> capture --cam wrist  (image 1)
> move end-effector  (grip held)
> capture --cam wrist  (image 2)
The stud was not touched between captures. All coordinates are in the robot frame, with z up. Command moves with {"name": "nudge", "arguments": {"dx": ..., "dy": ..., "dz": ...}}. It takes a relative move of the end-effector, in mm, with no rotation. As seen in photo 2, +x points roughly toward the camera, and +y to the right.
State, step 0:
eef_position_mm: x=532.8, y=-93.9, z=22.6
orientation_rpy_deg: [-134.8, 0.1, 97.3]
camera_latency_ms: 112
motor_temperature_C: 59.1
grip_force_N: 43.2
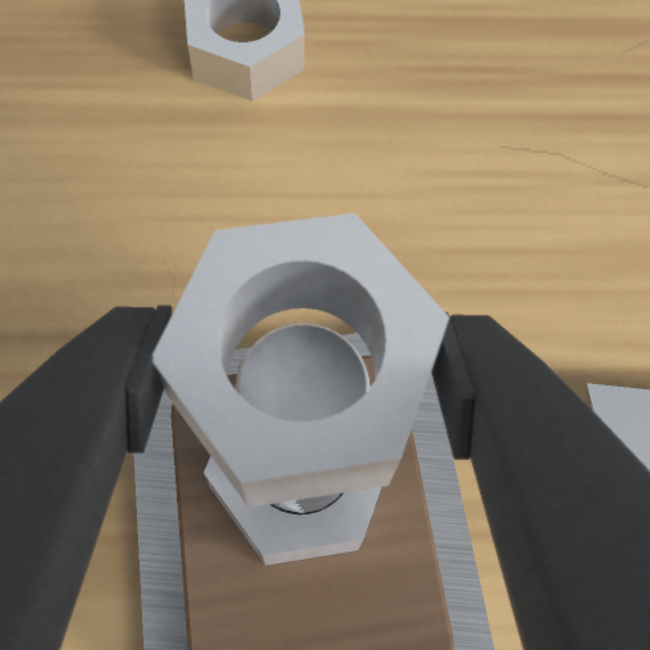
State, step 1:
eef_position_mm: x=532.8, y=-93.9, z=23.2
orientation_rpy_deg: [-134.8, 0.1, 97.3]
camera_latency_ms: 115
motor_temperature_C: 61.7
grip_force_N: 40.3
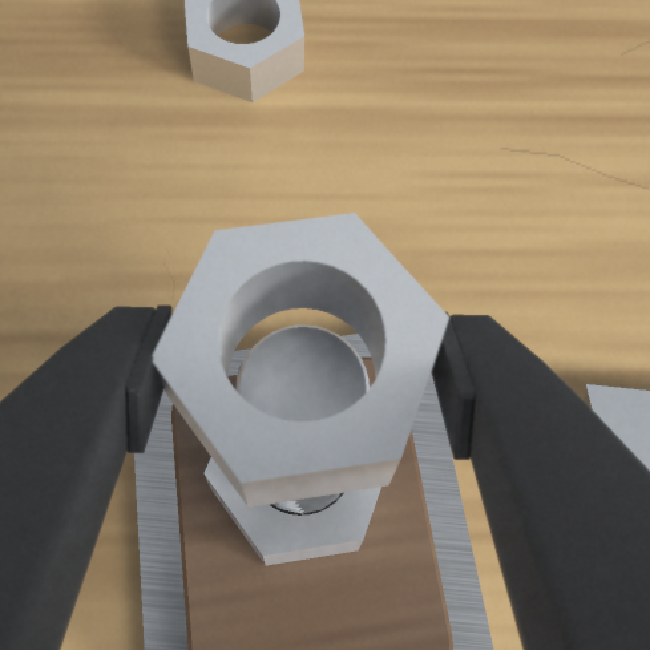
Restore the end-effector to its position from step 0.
{"name": "nudge", "arguments": {"dx": 0.0, "dy": 0.0, "dz": -0.6}}
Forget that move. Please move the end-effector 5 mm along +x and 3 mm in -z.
{"name": "nudge", "arguments": {"dx": 5.0, "dy": 0.0, "dz": -3.0}}
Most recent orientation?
[-134.8, 0.1, 97.3]
